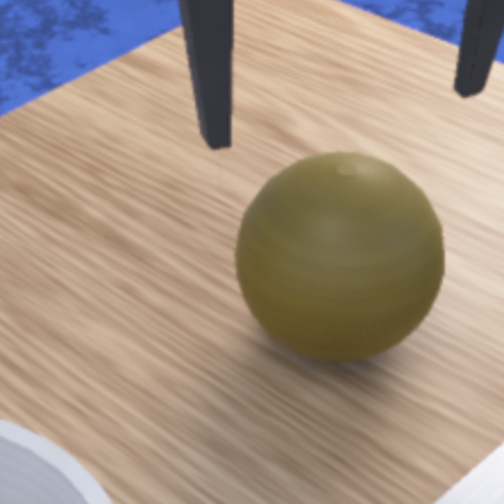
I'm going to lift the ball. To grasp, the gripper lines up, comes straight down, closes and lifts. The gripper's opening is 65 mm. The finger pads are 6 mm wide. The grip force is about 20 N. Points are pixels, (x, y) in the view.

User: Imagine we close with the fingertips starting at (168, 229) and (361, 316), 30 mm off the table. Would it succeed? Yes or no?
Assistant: No
